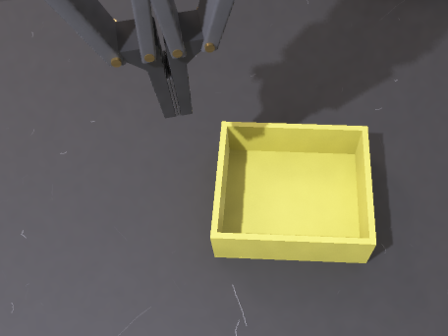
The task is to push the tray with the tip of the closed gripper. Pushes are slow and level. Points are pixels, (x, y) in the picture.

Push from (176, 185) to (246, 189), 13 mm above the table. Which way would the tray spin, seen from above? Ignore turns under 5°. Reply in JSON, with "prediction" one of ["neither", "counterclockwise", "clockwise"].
{"prediction": "neither"}
